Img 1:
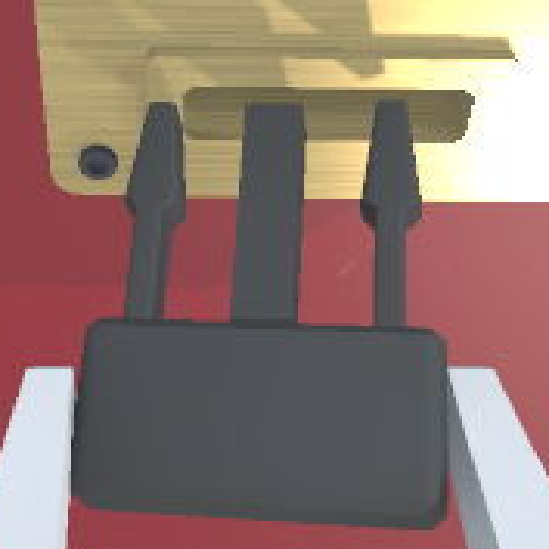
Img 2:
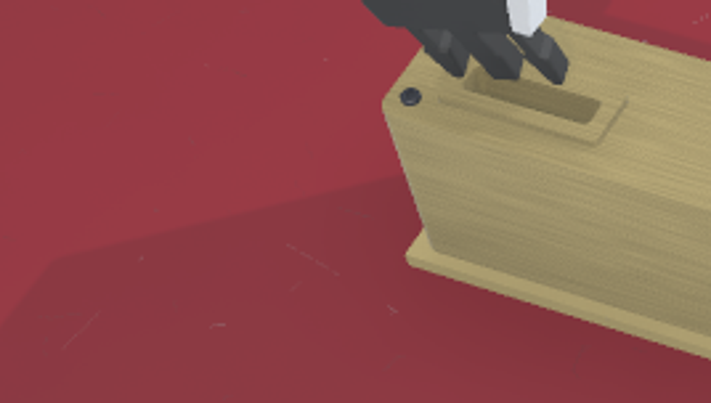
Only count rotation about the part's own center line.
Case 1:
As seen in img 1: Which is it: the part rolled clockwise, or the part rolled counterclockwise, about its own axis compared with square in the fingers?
counterclockwise
